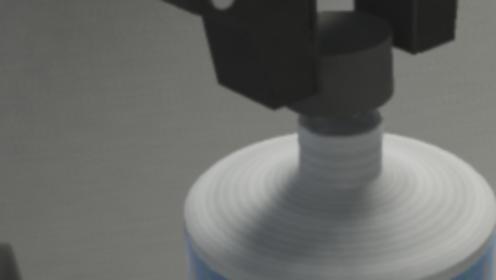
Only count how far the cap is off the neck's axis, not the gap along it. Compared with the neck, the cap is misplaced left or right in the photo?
Left
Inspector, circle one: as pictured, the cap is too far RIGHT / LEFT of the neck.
Left
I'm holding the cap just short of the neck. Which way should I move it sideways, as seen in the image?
Right.
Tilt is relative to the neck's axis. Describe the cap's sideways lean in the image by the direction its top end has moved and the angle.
Left, 3°
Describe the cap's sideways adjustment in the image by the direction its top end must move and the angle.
Right, 3°
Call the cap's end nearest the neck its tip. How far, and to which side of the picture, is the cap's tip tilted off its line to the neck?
3° to the right
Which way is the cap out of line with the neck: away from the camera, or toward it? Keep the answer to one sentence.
It is out of line toward the camera.
